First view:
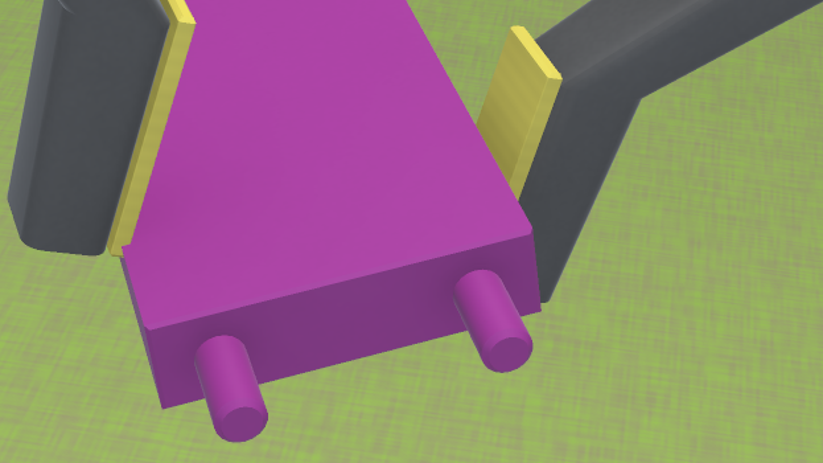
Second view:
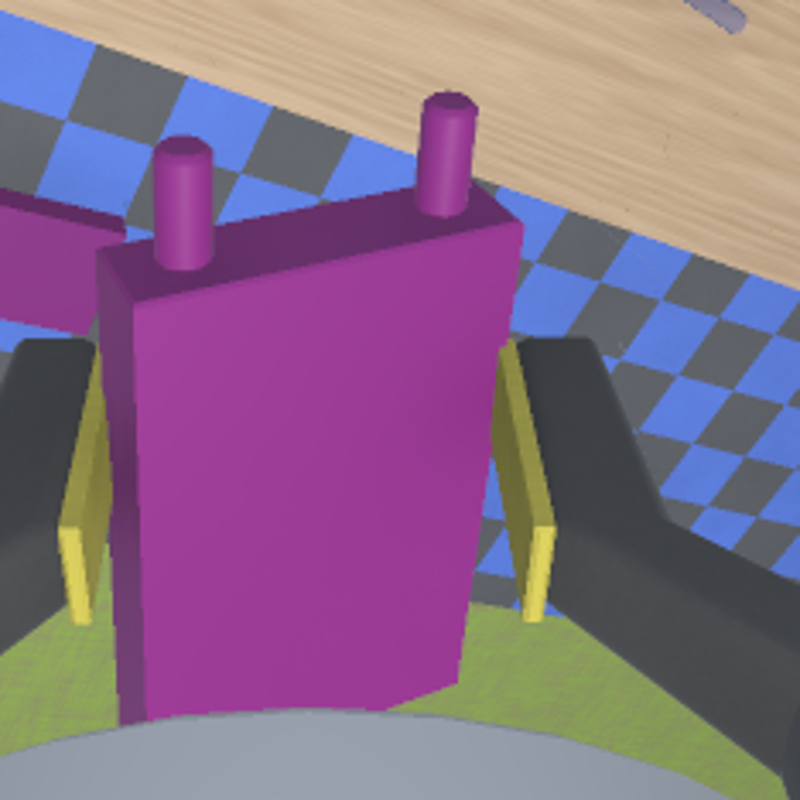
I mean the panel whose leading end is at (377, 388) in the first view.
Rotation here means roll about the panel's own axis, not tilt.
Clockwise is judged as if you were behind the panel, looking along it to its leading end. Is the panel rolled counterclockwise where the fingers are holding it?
no
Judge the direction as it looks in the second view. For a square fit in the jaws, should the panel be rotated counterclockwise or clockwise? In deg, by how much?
25° clockwise
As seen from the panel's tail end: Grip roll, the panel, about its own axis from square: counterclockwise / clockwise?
clockwise
